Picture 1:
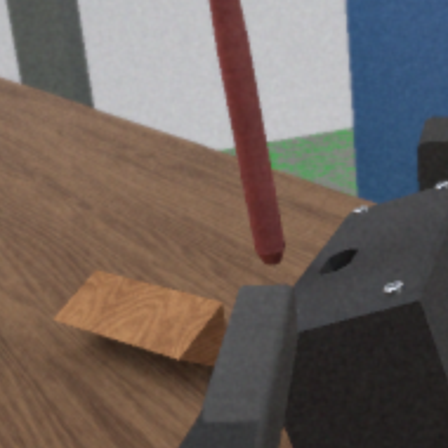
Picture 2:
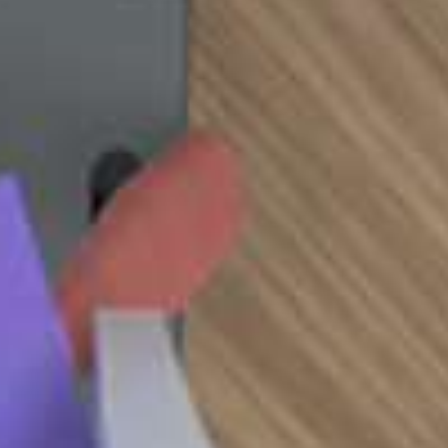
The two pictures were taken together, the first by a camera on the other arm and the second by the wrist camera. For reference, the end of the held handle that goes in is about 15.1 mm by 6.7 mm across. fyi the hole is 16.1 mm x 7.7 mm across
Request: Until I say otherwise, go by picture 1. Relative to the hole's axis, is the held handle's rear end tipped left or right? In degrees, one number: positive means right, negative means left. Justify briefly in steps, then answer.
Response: Leading end at (272, 257)
50 mm back along its center line: (230, 31)
If it were straight, that would be at (186, 39)
The difference has a component of 44.5 px right
At about 4.9 px/mm, that's 44.5 / 4.9 = 9.1 mm
Its rear end leans asin(9.1 / 50) = 10° that way, so its leading end points left
Answer: 10
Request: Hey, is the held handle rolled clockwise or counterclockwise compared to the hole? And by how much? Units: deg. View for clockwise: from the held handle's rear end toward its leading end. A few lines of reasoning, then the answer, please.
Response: Across its leading end, its midline runs from (263, 259) to (281, 256)
Matched to the hole, that would run from (263, 257) to (280, 257)
So it's rolled about 18° counterclockwise
Answer: 18° counterclockwise
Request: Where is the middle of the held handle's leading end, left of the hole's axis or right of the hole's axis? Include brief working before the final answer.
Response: Leading end at (272, 257), hole at (338, 260)
Gap along the axis ≈ 6.3 mm
Pushed straight in, it lands at (282, 282)
Its miss has a component of 60.6 px left
Scale that way ≈ 4.42 px/mm
Offset = 60.6 / 4.42 = 13.7 mm
Answer: left
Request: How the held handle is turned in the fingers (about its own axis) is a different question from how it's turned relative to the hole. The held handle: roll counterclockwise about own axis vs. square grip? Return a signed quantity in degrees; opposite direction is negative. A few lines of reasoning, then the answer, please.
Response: Across its leading end, its midline runs from (263, 259) to (281, 256)
Square in the fingers, that would run from (263, 257) to (280, 257)
So it's rolled about 17° counterclockwise
Answer: 17
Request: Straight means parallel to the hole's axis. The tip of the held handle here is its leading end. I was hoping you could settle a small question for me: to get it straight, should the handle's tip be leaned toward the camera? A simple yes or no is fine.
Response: Yes
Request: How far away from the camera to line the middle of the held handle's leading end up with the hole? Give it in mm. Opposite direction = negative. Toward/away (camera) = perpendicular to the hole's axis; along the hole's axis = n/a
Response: 0.5
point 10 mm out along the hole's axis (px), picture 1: (323, 220)
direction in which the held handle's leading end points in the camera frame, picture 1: [0.11, 0.90, 0.43]
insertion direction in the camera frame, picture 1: [0.32, 0.90, 0.28]
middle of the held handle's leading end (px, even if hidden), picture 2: (215, 180)
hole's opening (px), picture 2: (117, 205)
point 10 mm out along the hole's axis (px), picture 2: (120, 226)
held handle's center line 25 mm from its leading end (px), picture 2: (185, 211)
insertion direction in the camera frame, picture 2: [0.00, -0.33, 0.94]
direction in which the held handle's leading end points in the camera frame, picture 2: [0.23, -0.22, 0.95]
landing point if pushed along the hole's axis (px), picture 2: (211, 168)
